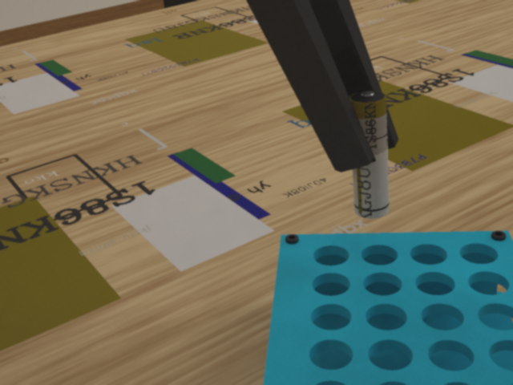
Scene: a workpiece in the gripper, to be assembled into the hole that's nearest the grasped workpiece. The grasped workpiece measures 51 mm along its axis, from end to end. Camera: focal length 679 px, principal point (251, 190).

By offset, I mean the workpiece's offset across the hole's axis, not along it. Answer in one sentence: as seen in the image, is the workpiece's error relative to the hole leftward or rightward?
Its error is leftward.
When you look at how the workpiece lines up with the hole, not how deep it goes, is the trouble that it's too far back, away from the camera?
No
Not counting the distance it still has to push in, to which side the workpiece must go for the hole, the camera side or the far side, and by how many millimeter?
To the far side, 5.7 mm.
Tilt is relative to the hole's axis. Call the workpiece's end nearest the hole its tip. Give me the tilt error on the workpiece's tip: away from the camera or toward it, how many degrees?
Toward the camera, 2°
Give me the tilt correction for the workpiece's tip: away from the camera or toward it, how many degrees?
Away from the camera, 2°
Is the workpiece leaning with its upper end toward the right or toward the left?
Its upper end is leaning toward the left.
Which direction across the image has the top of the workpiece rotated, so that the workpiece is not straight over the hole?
Left
